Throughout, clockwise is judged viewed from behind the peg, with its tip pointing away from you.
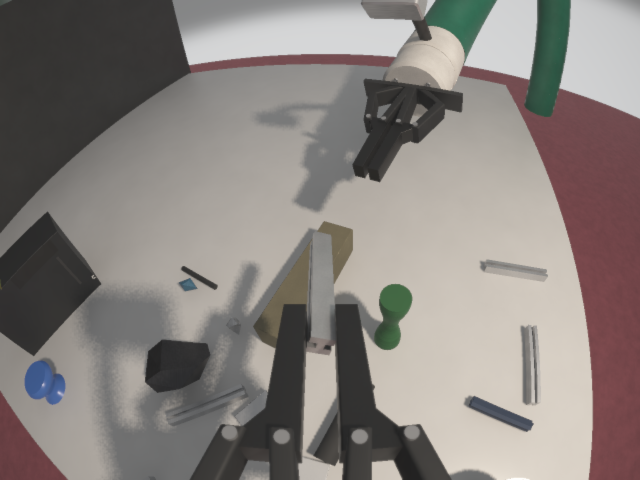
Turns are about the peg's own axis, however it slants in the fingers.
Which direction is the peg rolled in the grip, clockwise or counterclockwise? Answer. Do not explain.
clockwise
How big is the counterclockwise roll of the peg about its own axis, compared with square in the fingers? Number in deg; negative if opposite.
-15
